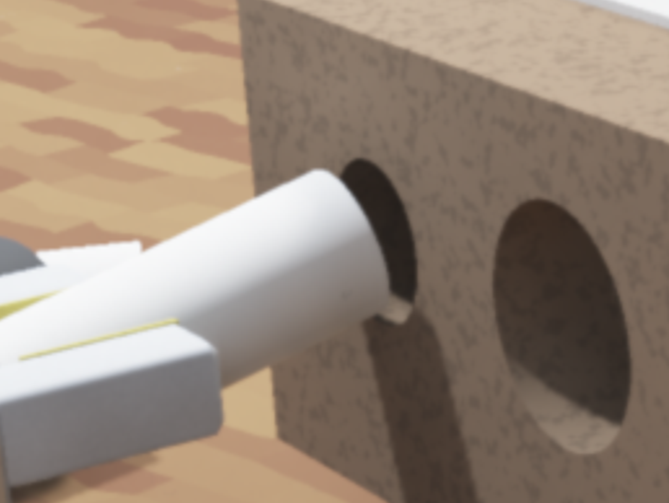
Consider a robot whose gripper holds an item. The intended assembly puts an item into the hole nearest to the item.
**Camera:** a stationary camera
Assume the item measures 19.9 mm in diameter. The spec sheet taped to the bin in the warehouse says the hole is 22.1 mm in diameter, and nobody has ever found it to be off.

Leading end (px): [348, 241]
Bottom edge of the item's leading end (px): [379, 312]
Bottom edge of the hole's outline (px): [394, 325]
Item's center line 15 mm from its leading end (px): [247, 290]
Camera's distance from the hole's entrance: 45.9 cm
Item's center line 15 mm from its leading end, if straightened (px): [244, 266]
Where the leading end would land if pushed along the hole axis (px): [374, 235]
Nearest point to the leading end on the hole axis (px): [348, 248]
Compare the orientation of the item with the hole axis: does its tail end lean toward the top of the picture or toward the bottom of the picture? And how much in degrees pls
12° down
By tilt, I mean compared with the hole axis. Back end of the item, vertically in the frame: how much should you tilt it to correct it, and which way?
12°, up
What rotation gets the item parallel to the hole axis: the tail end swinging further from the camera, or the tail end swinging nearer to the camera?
Nearer
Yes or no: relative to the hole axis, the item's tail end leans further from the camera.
Yes
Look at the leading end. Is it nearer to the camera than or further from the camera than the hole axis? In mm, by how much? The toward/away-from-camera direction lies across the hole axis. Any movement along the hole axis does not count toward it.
0.3 mm nearer
